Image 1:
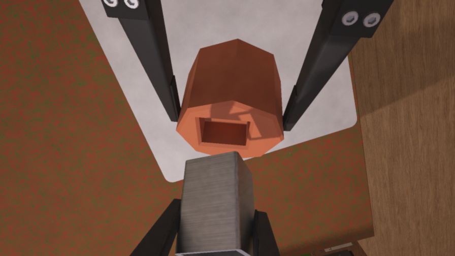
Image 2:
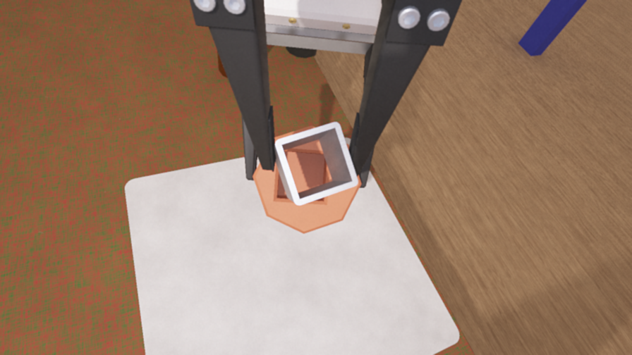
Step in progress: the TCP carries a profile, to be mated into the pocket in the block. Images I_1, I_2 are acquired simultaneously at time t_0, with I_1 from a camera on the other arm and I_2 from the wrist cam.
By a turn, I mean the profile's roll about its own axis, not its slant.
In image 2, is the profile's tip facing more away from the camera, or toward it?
Away

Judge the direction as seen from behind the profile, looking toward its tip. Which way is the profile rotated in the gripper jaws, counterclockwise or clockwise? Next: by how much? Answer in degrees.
23 degrees counterclockwise

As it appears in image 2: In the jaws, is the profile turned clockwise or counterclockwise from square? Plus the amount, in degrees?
23 degrees counterclockwise

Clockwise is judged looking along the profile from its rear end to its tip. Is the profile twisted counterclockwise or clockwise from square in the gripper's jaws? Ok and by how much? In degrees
23 degrees counterclockwise
